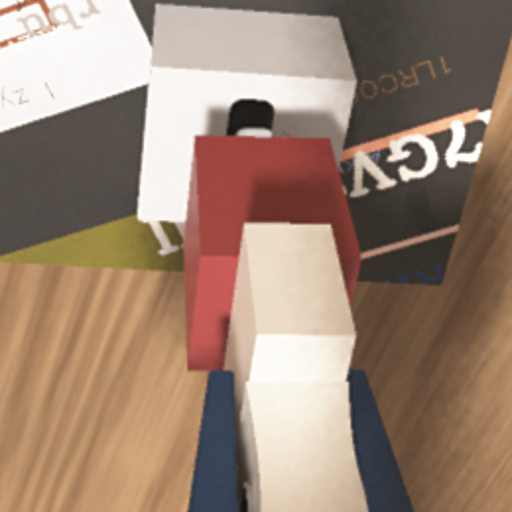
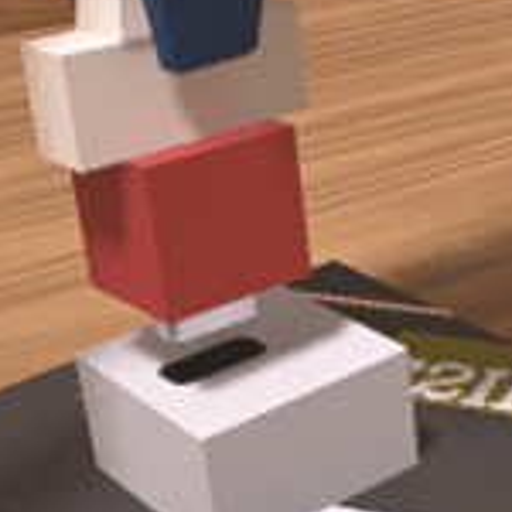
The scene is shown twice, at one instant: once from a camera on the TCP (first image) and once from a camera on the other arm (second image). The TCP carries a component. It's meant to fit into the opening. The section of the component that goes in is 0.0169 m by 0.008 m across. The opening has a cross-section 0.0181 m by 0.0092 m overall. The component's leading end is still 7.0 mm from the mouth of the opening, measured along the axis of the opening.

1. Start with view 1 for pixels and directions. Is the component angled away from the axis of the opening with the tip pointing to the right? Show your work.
Tip at x=250, y=160
50 mm back along its center line: x=287, y=435
If it were straight, that would be at x=274, y=428
The difference has a component of 12.5 px to the right
At about 7.26 px/mm, that's 12.5 / 7.26 = 1.7 mm
Its tail end leans asin(1.7 / 50) = 2° that way, so its tip points to the left
=> no
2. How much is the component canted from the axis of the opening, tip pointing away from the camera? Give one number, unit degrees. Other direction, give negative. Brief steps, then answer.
Tip at x=250, y=160
50 mm back along its center line: x=287, y=435
If it were straight, that would be at x=274, y=428
The difference has a component of 8.8 px further from the camera
At about 4.79 px/mm, that's 8.8 / 4.79 = 1.8 mm
Its tail end leans asin(1.8 / 50) = 2° that way, so its tip points nearer to the camera
=> -2
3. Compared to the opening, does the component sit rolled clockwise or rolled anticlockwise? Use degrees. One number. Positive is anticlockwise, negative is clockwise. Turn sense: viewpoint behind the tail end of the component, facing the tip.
1
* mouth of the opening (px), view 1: x=248, y=134
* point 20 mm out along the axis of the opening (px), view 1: x=255, y=213
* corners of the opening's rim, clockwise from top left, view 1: x=230, y=97, x=276, y=100, x=265, y=170, x=221, y=168
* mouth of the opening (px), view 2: x=213, y=360
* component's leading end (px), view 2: x=207, y=321
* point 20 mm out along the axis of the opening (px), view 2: x=195, y=249
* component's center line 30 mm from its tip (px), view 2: x=181, y=146
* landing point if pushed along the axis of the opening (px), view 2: x=213, y=359
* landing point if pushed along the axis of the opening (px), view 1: x=248, y=135
